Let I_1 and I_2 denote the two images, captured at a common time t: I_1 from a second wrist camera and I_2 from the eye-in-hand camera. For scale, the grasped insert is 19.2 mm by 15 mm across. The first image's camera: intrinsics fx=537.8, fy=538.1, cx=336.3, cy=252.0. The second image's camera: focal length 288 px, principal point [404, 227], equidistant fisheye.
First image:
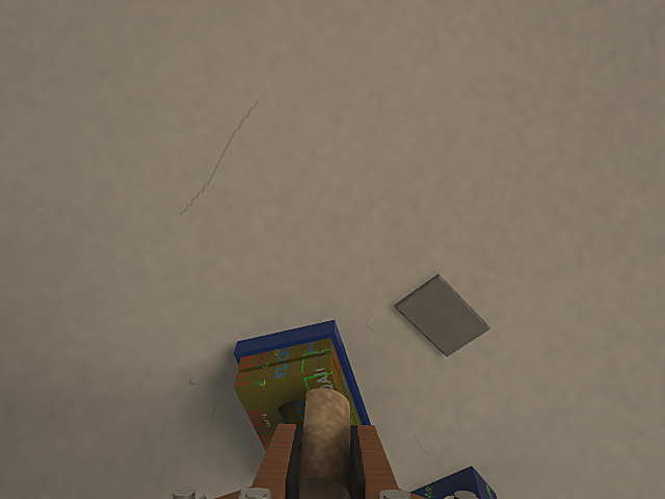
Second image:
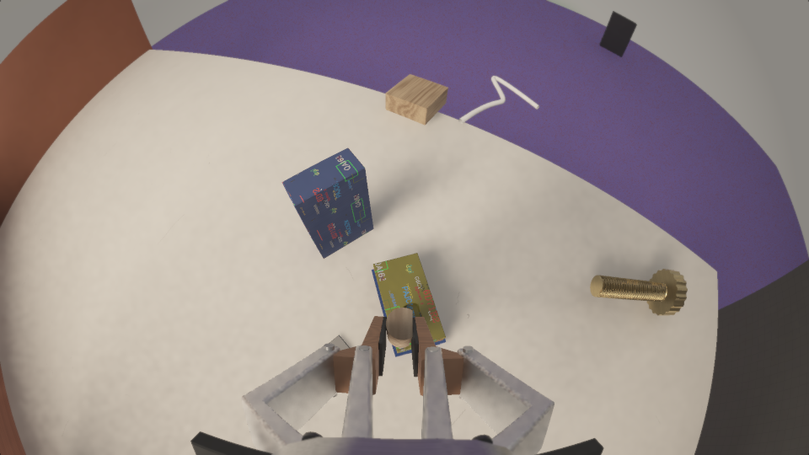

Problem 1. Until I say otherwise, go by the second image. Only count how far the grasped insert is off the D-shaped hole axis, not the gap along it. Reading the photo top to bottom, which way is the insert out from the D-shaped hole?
Toward the bottom
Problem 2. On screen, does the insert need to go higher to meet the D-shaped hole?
Yes
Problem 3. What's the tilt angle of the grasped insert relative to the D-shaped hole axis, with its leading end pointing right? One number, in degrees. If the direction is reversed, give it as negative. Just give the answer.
-1
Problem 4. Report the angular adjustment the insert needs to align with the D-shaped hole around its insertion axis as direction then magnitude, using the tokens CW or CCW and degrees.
CCW 17
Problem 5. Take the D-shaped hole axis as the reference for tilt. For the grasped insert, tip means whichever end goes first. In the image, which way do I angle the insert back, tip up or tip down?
Tip up
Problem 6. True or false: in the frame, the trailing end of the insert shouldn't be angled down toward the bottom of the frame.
False
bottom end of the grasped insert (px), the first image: [322, 407]
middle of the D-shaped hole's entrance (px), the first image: [299, 420]
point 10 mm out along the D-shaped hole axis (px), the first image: [297, 442]
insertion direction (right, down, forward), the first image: [0.00, -0.50, 0.87]
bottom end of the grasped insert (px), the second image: [401, 334]
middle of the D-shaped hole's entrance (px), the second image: [413, 316]
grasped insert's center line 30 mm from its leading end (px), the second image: [402, 325]
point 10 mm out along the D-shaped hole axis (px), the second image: [414, 313]
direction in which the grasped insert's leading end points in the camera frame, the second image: [-0.04, 0.52, 0.85]
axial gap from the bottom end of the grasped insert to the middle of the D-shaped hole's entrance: 7.5 mm
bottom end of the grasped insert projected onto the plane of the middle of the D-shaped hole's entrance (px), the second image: [401, 335]
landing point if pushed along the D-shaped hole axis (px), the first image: [322, 392]
